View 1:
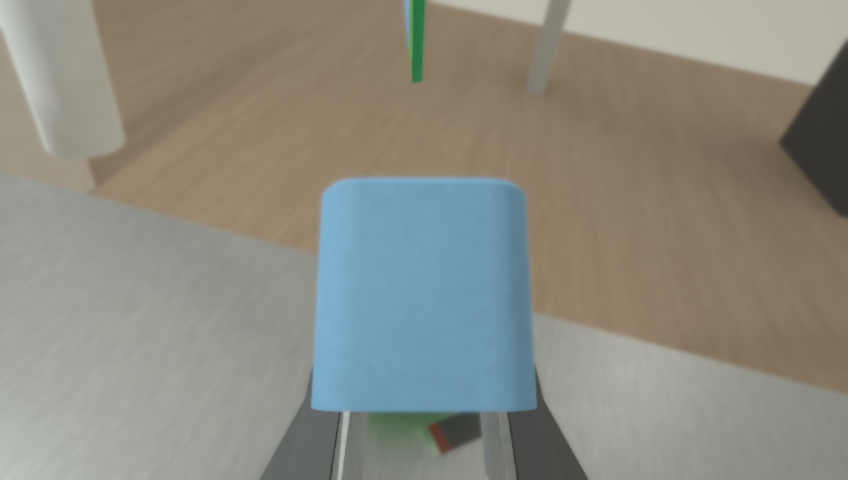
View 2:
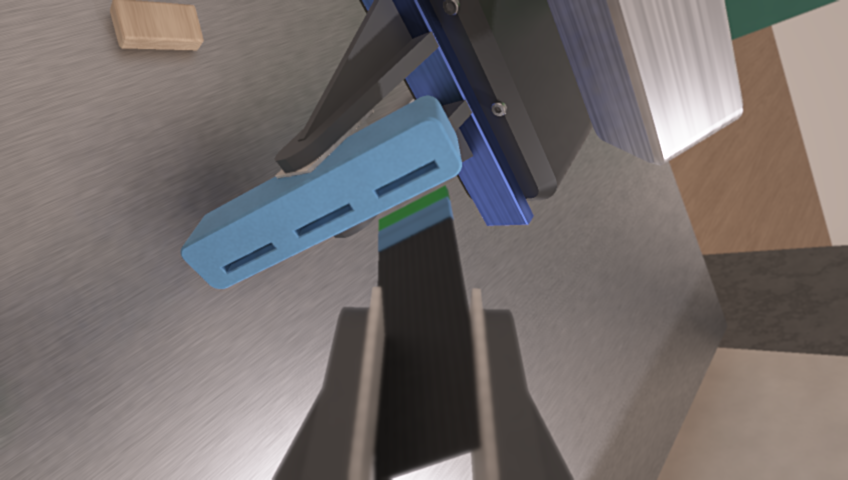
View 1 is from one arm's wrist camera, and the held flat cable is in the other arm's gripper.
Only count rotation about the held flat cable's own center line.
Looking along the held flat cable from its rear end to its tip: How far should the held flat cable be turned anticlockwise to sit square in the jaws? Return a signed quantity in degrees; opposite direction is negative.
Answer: -30
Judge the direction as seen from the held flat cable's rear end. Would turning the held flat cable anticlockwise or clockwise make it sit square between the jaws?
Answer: clockwise
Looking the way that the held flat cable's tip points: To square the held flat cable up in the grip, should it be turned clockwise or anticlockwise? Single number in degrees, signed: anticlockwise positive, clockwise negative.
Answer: -30
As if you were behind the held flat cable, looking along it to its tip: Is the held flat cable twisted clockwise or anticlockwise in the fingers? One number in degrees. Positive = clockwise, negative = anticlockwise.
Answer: -30
